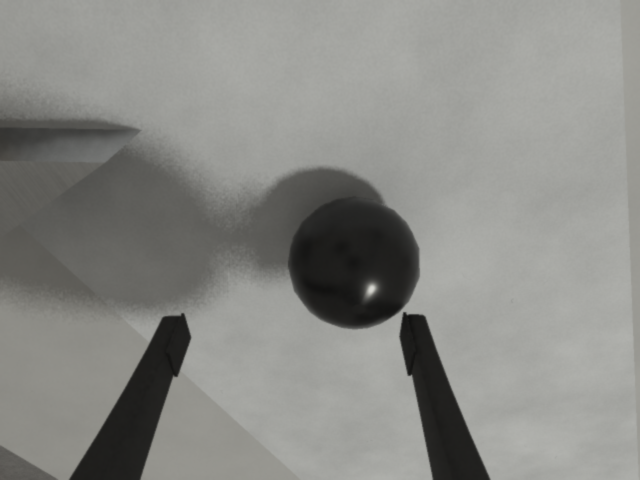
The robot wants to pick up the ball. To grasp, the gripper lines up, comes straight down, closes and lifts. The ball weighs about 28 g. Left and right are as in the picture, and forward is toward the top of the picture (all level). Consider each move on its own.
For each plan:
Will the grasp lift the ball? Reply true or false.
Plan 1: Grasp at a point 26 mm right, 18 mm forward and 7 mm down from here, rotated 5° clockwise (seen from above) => true
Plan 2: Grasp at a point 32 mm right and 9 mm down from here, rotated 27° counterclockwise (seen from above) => false
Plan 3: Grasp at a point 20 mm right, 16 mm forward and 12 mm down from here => true
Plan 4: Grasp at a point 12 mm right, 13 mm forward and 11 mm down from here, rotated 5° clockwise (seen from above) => true
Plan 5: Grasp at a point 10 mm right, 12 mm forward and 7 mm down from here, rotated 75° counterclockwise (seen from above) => true
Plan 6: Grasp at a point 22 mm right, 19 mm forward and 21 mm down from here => true
